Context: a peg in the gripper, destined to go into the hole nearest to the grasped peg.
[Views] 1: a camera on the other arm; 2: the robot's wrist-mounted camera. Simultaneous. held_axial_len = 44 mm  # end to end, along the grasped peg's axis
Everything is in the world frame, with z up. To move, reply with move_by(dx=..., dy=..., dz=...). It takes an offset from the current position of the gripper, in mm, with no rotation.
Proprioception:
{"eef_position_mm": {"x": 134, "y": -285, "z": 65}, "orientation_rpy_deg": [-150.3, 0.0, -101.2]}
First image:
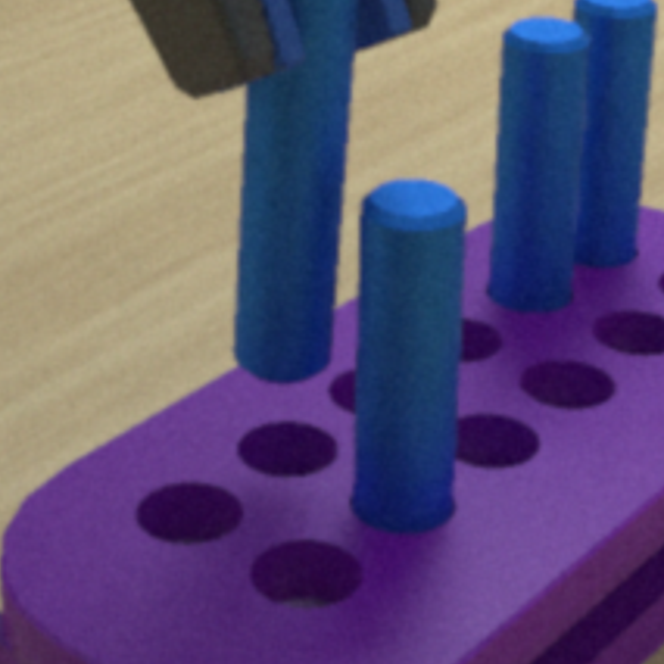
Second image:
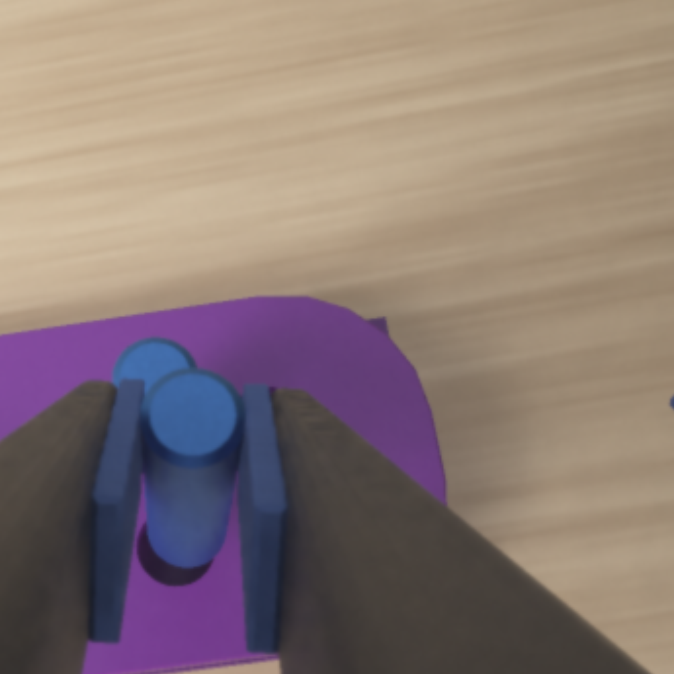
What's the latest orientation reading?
[-150.3, 0.0, -101.2]
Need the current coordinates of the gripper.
{"x": 134, "y": -285, "z": 65}
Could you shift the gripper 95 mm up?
move_by(dx=0, dy=0, dz=95)
